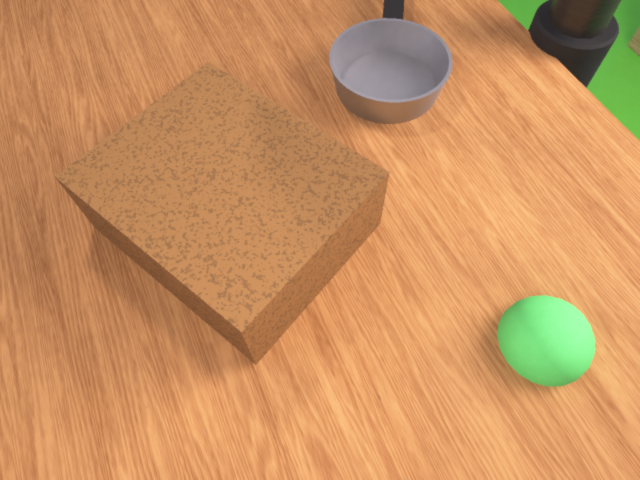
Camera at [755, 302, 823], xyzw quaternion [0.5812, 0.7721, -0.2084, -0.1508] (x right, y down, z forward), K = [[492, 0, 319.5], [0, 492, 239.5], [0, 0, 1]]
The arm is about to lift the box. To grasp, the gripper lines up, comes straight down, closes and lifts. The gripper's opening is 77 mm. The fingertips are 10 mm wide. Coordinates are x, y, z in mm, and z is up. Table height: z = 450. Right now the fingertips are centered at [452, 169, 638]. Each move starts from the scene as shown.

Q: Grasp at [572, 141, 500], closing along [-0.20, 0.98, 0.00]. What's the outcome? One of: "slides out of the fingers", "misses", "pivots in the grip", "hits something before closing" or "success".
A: hits something before closing

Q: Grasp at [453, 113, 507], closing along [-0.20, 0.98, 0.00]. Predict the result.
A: It slips out as the fingers close.
